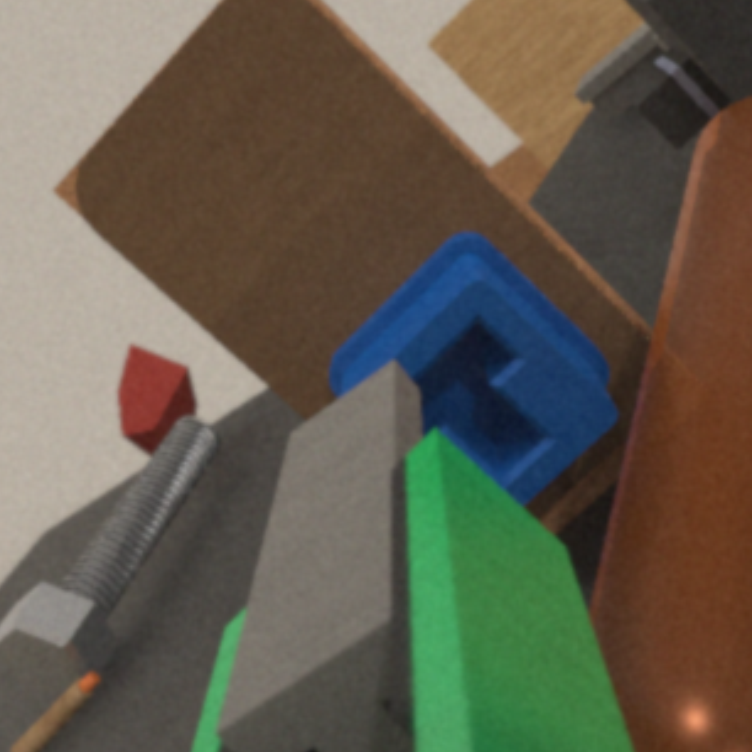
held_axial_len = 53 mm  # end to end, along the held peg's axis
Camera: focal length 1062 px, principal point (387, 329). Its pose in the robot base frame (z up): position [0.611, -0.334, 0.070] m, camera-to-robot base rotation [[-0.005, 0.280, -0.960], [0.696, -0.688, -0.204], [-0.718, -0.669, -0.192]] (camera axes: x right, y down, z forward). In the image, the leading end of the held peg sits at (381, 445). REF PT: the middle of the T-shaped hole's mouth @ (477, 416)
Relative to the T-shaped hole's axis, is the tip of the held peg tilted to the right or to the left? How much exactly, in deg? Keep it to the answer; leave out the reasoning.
0.2° right
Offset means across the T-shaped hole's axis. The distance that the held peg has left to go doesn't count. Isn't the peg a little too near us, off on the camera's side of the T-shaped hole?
Yes
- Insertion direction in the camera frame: [0.00, -0.28, 0.96]
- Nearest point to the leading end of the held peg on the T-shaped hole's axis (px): (484, 447)
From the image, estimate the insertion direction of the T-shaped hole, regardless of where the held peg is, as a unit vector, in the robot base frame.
[-1.00, 0.00, 0.00]
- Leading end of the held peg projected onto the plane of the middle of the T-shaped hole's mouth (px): (382, 414)
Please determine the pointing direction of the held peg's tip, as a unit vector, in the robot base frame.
[-1.00, 0.00, 0.00]
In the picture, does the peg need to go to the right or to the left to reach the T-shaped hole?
It needs to go to the right.
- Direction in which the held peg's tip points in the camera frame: [0.01, -0.28, 0.96]
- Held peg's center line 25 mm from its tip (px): (378, 550)
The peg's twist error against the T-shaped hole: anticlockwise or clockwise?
The twist error is clockwise.
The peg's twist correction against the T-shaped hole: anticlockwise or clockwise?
The twist correction is anticlockwise.
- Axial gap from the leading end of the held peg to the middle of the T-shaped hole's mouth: 9.8 mm
